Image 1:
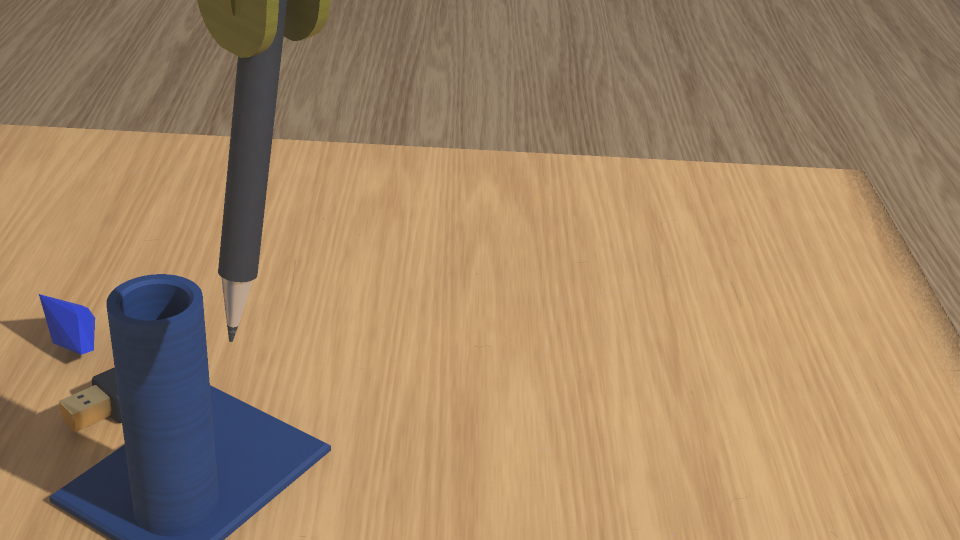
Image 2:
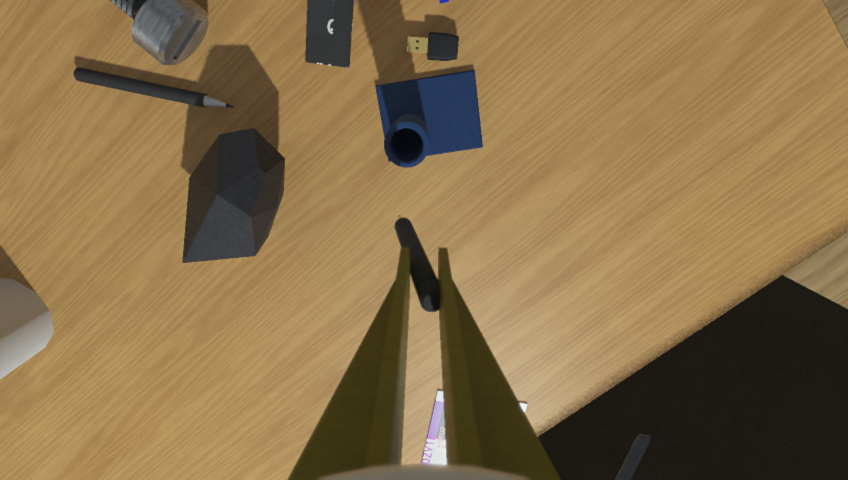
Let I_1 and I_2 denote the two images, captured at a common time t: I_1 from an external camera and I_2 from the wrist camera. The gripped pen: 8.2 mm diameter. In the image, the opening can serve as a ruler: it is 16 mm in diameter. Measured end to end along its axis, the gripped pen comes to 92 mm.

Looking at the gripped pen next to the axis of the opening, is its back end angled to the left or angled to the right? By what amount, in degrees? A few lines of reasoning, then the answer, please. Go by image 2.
Leading end at [399, 215]
50 mm back along its center line: [413, 252]
If it were straight, that would be at [392, 250]
The difference has a component of 20.6 px to the right
At about 2.56 px/mm, that's 20.6 / 2.56 = 8.0 mm
Its back end leans asin(8.0 / 50) = 9° that way, so its leading end points to the left
=> right, 9°
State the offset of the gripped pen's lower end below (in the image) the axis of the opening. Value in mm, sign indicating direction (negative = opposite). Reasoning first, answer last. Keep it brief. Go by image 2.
Leading end at [399, 215], opening at [406, 145]
Gap along the axis ≈ 7.0 mm
Pushed straight in, it lands at [399, 212]
Its miss has a component of 67.0 px toward the bottom of the picture
Scale that way ≈ 1.99 px/mm
Offset = 67.0 / 1.99 = 33.7 mm
=> +33.7
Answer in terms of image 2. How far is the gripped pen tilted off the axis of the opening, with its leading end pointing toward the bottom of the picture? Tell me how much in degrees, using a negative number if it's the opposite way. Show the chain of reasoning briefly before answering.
Leading end at [399, 215]
50 mm back along its center line: [413, 252]
If it were straight, that would be at [392, 250]
The difference has a component of 2.3 px toward the bottom of the picture
At about 2.4 px/mm, that's 2.3 / 2.4 = 1.0 mm
Its back end leans asin(1.0 / 50) = 1° that way, so its leading end points toward the top of the picture
=> -1
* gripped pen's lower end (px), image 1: [231, 341]
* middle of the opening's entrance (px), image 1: [154, 299]
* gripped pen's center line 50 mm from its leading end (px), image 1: [253, 122]
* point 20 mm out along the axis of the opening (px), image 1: [147, 225]
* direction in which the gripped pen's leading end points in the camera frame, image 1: [-0.18, 0.89, 0.43]
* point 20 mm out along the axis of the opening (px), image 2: [404, 150]
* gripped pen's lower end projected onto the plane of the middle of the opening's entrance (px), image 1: [232, 367]
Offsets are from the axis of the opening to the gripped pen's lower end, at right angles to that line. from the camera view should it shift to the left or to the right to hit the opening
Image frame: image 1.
to the left
